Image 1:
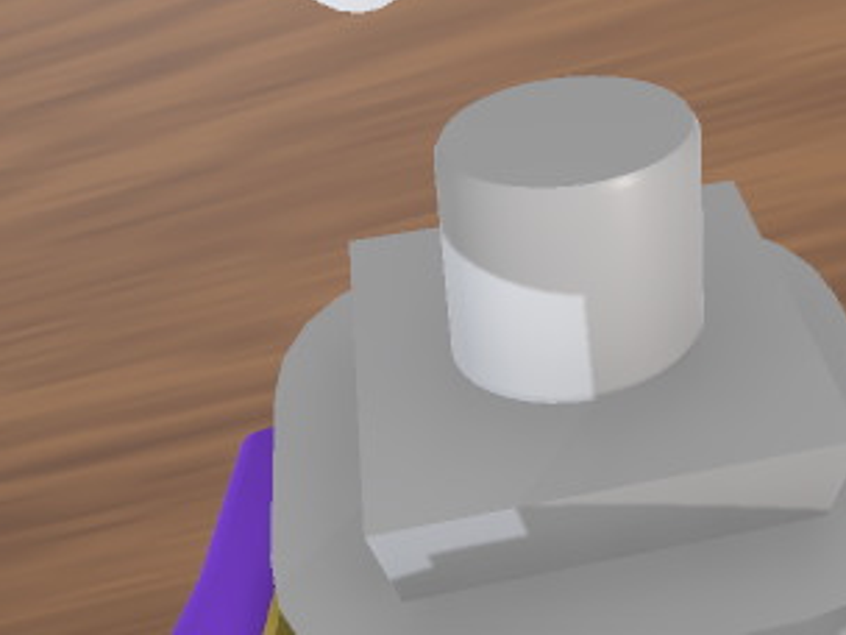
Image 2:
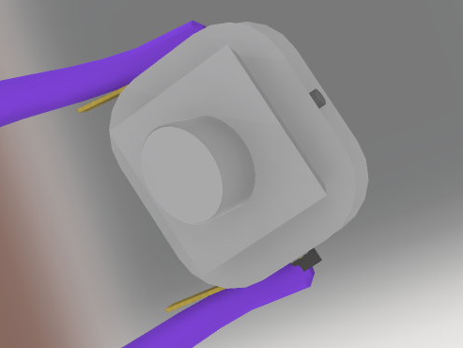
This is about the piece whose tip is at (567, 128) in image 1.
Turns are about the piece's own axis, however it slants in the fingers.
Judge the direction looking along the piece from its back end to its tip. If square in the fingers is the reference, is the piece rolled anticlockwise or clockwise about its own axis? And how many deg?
clockwise, 10°
